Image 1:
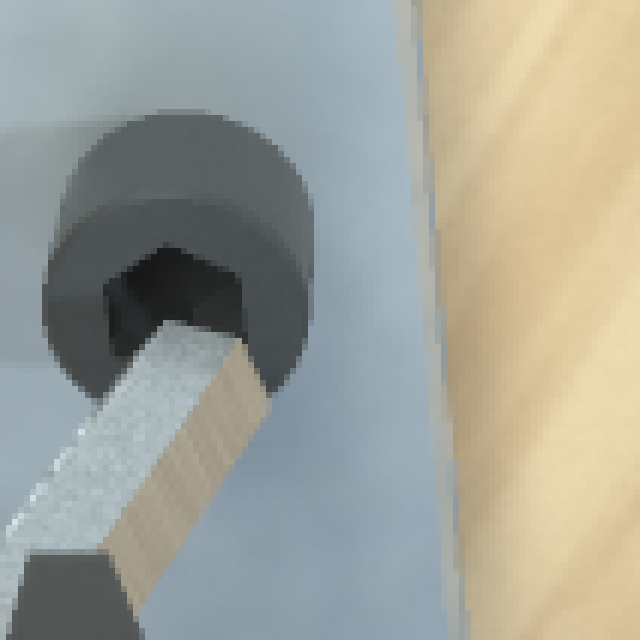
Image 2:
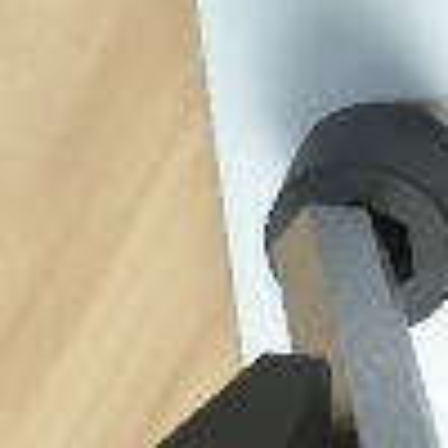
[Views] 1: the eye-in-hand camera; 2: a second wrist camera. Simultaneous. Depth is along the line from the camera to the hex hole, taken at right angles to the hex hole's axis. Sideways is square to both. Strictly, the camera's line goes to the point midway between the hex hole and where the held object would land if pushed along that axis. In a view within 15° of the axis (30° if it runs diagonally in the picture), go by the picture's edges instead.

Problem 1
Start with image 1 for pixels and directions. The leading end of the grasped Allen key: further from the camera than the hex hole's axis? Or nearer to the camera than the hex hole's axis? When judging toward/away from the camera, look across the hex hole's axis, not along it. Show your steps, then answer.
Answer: Image 1: tip at (200, 382), hex hole at (175, 315)
Image 2: tip at (330, 249), hex hole at (361, 251)
Let g be the gap along the axis, d the offset away from image 1's camera, and s the offset to the right in image 1
s ≈ 1.8 mm
In image 1 it looks 3.3 mm out along the axis: 0.44 g + 0.9 d - 0.01 s = 3.3
In image 2 it looks 0.7 mm out along the axis: 0.48 g - 0.86 d + 0.16 s = 0.7
Solving: g = 4.0 mm, d = 1.7 mm
=> Further
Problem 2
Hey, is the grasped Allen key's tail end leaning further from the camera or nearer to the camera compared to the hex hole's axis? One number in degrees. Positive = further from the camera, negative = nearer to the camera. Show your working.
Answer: Tip at (200, 382)
10 mm back along its center line: (134, 478)
If it were straight, that would be at (189, 473)
The difference has a component of 15.8 px further from the camera
At about 17.41 px/mm, that's 15.8 / 17.41 = 0.9 mm
Its tail end leans asin(0.9 / 10) = 5° that way, so its tip points nearer to the camera
=> 5
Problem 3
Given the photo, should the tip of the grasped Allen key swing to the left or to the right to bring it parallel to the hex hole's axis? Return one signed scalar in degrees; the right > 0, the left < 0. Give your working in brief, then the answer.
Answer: Tip at (200, 382)
10 mm back along its center line: (134, 478)
If it were straight, that would be at (189, 473)
The difference has a component of 53.1 px to the left
At about 19.99 px/mm, that's 53.1 / 19.99 = 2.7 mm
Its tail end leans asin(2.7 / 10) = 16° that way, so its tip points to the right
=> -16
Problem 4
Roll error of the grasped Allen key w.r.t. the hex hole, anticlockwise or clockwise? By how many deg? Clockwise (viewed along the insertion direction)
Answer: 19 degrees anticlockwise
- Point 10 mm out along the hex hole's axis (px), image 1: (162, 402)
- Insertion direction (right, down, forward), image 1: [0.00, -0.52, 0.85]
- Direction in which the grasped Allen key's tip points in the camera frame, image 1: [0.28, -0.54, 0.80]
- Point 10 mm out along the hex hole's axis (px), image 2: (336, 316)
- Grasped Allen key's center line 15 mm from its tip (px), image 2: (352, 342)
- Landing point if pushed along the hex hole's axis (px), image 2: (340, 225)
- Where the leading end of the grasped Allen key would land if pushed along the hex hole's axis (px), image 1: (204, 348)
